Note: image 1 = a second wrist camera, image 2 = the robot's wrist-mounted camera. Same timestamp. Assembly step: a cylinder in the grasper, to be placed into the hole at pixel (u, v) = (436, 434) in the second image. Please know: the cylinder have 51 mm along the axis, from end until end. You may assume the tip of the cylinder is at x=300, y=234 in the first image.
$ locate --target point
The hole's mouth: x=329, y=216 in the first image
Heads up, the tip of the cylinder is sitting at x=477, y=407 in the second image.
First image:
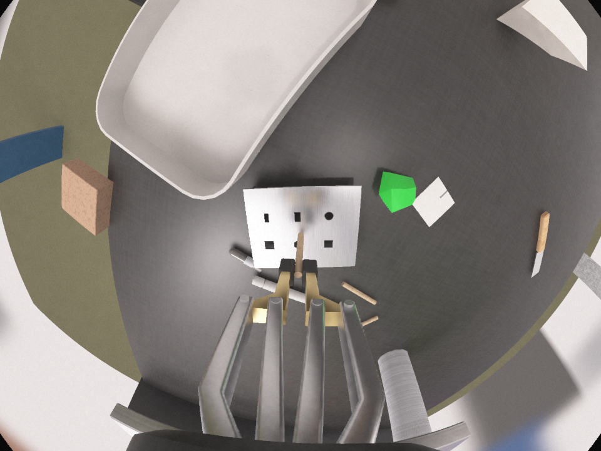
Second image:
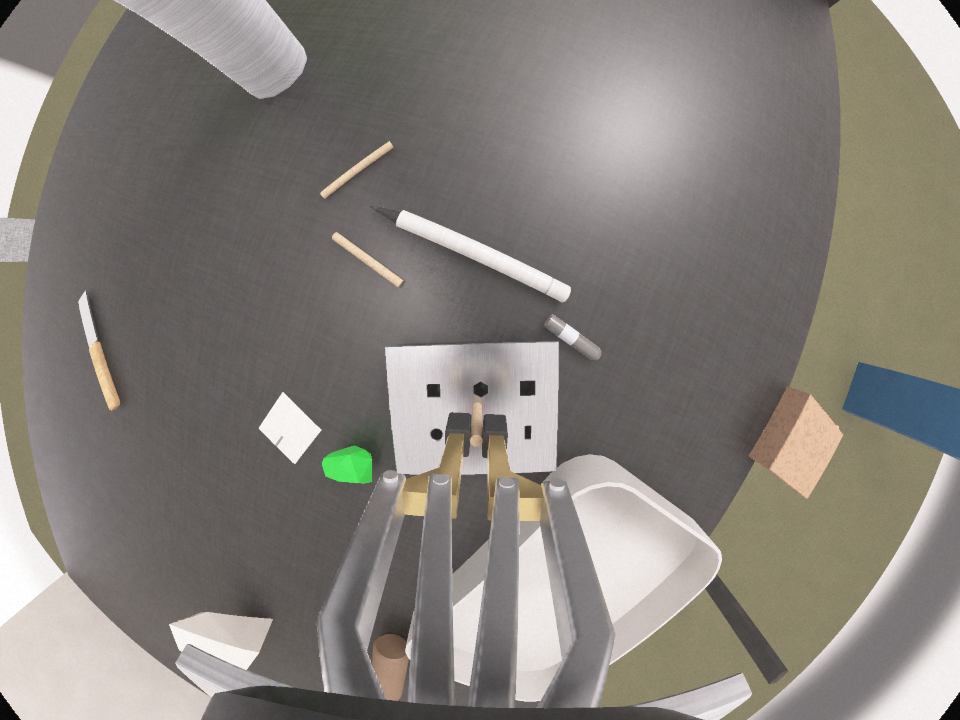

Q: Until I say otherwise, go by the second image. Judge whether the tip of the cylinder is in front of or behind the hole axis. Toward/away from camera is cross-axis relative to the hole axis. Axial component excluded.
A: In front

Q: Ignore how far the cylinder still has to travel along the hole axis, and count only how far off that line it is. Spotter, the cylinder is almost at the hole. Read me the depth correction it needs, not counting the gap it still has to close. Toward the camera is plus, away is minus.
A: -20.8 mm

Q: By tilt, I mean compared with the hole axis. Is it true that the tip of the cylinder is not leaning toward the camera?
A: Yes

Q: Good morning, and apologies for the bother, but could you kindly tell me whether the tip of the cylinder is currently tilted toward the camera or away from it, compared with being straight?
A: Away

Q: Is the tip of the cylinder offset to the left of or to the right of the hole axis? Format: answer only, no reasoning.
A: Right

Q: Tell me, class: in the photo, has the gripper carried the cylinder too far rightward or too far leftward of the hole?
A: It has carried it too far rightward.
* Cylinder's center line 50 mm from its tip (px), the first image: x=298, y=274
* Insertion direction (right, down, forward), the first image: [0.02, -0.43, 0.90]
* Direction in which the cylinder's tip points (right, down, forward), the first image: [0.04, -0.46, 0.89]
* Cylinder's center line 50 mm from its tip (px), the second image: x=476, y=440
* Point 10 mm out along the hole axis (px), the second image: x=434, y=441
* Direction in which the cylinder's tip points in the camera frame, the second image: [0.00, -0.14, 0.99]
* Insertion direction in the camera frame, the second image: [0.01, -0.16, 0.99]
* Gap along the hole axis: 0.2 mm
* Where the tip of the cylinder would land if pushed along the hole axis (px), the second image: x=477, y=406
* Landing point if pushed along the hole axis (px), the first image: x=300, y=234

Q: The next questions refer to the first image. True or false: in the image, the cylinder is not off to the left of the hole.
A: False
